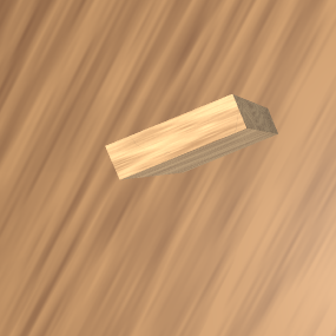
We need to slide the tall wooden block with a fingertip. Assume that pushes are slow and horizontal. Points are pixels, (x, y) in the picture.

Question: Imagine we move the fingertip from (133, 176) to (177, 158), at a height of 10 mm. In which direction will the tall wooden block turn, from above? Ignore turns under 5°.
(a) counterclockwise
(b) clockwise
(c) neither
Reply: c
